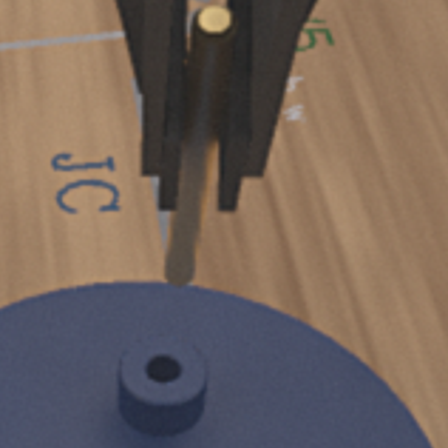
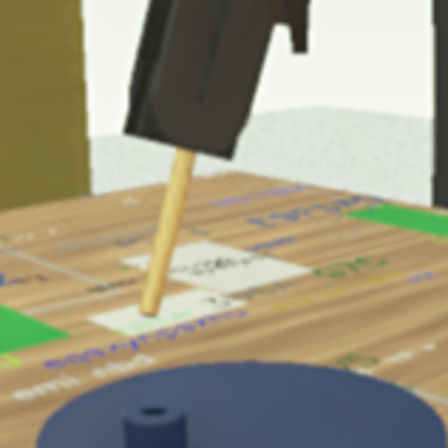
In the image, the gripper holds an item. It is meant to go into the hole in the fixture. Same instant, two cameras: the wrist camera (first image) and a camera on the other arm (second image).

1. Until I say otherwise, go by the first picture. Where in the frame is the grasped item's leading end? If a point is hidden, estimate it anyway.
(178, 274)
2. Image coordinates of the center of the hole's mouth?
(163, 368)
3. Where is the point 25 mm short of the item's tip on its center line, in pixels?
(191, 185)
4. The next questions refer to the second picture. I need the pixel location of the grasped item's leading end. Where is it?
(147, 315)
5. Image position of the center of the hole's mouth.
(154, 410)
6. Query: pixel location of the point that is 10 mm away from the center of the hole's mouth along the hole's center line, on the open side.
(152, 366)
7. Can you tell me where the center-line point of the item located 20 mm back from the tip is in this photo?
(169, 222)
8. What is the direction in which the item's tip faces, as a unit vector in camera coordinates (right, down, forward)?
[-0.23, 0.97, 0.07]
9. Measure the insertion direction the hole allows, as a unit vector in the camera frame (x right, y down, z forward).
[0.03, 0.97, 0.23]
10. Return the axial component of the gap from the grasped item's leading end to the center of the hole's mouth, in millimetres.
20.9
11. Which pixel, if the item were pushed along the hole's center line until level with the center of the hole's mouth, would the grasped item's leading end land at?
(151, 408)
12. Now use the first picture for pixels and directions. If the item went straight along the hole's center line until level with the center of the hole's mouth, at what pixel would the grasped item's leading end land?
(171, 368)
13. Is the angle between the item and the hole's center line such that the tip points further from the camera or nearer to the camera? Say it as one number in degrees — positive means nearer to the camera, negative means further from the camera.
-18
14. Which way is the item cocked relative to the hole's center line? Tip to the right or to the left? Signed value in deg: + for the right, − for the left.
-1
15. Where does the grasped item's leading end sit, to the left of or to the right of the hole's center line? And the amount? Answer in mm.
1.2 mm right
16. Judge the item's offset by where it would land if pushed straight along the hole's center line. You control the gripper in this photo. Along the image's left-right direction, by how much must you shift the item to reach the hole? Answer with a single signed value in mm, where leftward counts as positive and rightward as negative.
+1.2 mm
